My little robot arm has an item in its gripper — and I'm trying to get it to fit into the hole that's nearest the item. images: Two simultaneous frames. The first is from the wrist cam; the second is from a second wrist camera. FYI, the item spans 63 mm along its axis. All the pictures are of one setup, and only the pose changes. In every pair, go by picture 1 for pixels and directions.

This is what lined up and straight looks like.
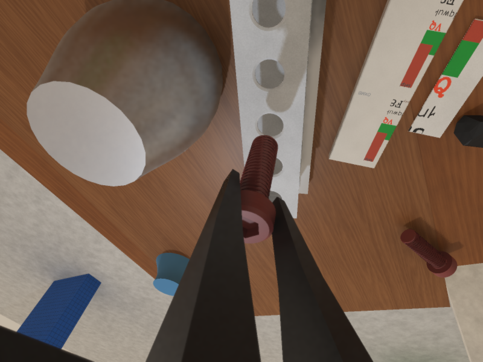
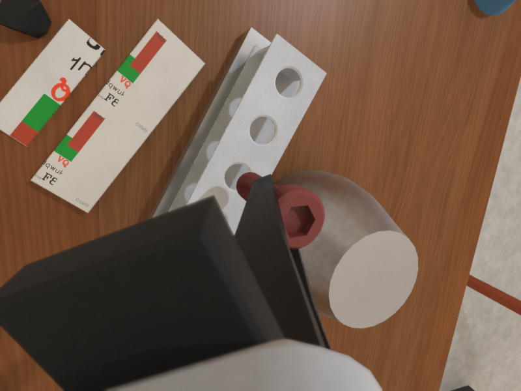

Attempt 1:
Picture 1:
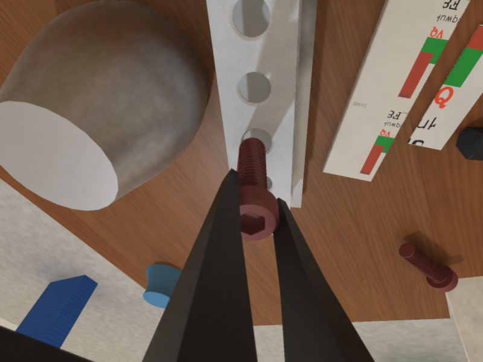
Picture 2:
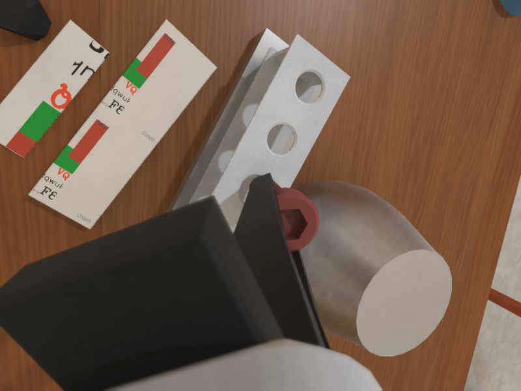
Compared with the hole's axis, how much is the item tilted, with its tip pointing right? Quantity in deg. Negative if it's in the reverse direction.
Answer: -7.2

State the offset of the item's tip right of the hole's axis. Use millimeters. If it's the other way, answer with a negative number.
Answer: -2
